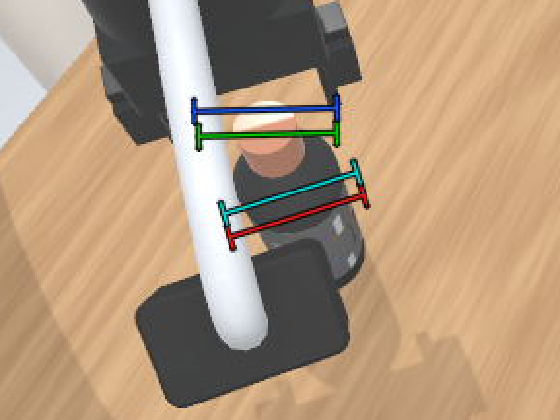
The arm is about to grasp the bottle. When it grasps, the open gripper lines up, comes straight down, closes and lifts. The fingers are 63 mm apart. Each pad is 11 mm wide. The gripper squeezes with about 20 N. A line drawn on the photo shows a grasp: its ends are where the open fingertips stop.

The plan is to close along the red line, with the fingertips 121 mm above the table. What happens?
The fingers miss it, and close on air.
